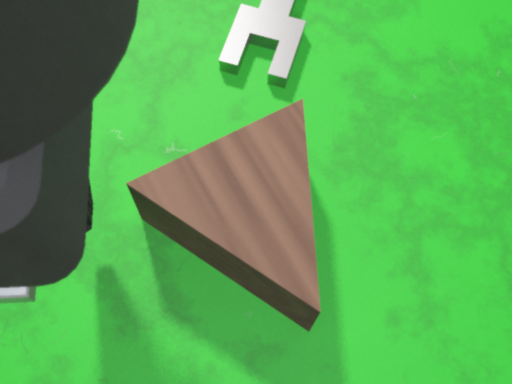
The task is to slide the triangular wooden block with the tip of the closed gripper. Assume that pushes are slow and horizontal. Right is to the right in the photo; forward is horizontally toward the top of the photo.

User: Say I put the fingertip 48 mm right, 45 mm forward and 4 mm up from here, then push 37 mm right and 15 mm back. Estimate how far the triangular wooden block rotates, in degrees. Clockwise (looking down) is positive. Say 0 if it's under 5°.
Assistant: 31
